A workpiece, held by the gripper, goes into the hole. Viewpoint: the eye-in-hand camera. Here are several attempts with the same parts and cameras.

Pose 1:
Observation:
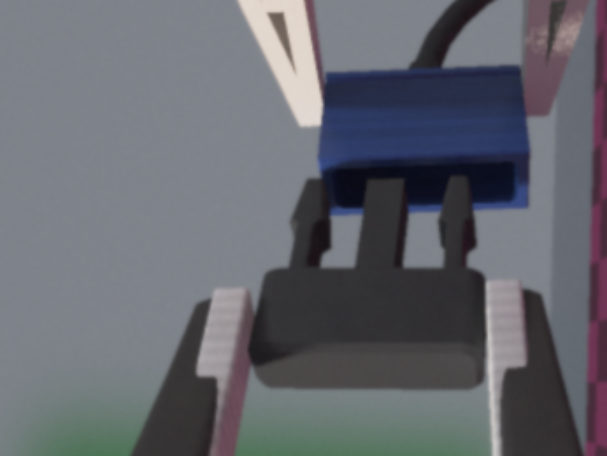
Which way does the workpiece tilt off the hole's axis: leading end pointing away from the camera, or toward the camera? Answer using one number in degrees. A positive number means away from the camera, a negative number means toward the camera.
-4

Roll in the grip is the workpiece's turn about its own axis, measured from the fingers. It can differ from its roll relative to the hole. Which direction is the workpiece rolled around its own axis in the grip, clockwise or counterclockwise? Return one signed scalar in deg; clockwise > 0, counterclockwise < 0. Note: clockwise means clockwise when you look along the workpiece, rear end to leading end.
-3

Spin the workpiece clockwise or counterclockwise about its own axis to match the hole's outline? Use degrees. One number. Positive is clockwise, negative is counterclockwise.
3

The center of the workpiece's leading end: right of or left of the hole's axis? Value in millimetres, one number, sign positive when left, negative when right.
6

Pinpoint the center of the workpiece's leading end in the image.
(389, 194)

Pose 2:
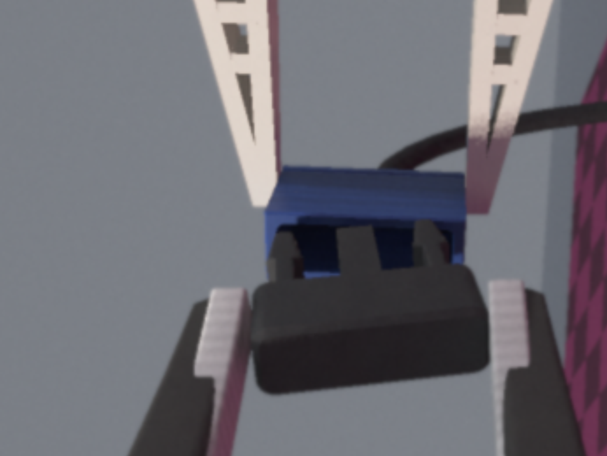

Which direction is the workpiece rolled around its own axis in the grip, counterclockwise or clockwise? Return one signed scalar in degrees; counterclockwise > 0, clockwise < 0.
0

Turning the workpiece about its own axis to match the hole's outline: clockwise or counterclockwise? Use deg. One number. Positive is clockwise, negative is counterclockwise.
4

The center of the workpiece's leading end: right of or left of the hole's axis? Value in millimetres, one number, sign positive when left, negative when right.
2

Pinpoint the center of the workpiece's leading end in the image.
(355, 247)

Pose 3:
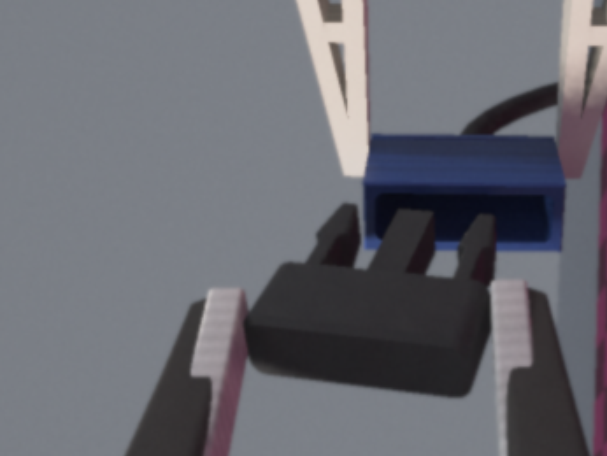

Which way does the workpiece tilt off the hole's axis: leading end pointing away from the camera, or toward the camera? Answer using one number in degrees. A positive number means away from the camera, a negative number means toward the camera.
-8

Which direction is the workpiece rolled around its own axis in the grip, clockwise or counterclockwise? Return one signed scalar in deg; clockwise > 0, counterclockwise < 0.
-1

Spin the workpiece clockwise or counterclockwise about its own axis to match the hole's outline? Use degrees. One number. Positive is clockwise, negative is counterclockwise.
3

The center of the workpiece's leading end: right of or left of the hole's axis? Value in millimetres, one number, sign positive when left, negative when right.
7

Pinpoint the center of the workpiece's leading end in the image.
(418, 229)

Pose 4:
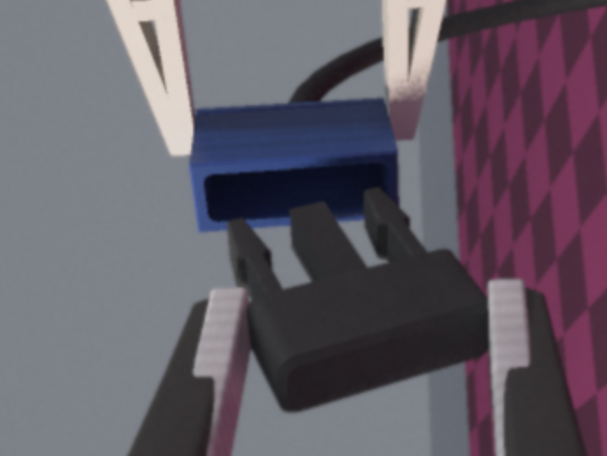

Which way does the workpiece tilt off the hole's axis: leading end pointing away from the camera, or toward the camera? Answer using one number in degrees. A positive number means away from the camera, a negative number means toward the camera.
-9

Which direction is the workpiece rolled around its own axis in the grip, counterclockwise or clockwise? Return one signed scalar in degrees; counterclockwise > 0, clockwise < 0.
-6

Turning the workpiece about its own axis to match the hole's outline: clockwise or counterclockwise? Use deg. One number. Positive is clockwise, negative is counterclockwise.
-1

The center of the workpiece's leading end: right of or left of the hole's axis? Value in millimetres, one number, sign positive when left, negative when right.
-1

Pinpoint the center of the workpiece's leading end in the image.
(306, 223)

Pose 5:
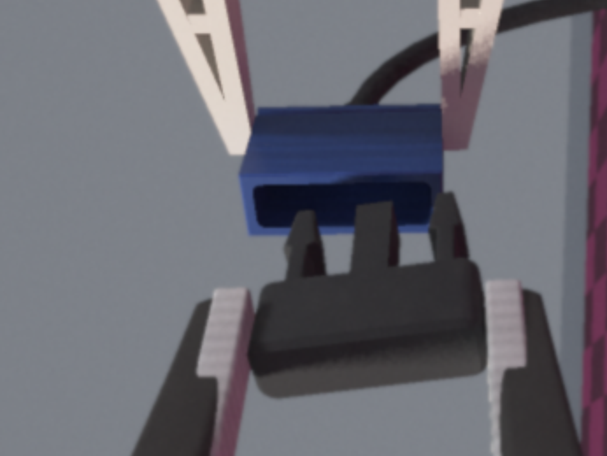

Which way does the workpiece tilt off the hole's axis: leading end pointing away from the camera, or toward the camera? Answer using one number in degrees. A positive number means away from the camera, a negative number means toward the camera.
0

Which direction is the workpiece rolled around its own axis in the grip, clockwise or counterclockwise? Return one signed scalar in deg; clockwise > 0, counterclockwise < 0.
-7

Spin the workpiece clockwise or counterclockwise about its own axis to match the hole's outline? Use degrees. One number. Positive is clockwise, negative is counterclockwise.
8

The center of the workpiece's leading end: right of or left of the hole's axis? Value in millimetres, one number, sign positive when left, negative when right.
-6

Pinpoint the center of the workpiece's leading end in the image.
(379, 221)
